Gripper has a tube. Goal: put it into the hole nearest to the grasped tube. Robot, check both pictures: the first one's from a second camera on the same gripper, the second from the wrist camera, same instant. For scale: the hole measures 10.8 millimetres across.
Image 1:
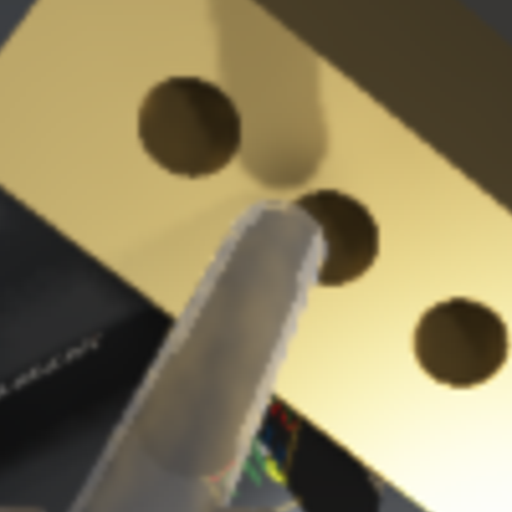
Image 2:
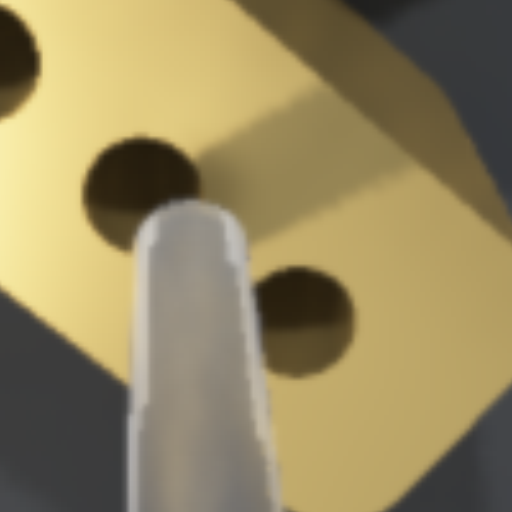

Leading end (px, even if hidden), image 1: [277, 244]
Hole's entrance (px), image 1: [329, 238]
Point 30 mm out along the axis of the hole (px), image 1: [296, 349]
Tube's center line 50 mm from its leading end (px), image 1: [184, 439]
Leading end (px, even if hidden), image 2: [190, 252]
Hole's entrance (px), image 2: [142, 196]
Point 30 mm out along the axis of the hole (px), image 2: [133, 309]
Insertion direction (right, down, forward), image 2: [-0.01, -0.43, 0.90]
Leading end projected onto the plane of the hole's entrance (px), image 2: [190, 222]
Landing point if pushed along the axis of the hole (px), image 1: [287, 216]
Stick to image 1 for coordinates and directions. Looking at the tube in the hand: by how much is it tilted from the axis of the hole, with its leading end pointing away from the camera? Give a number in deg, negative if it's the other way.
2
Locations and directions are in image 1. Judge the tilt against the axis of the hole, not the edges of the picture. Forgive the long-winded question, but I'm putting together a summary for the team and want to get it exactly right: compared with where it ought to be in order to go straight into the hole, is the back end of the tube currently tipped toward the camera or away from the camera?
Toward
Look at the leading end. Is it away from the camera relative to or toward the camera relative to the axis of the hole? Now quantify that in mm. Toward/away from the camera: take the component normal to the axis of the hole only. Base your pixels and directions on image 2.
Away, 2 mm
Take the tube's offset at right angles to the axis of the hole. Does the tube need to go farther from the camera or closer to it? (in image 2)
Closer to the camera, by 2 mm.
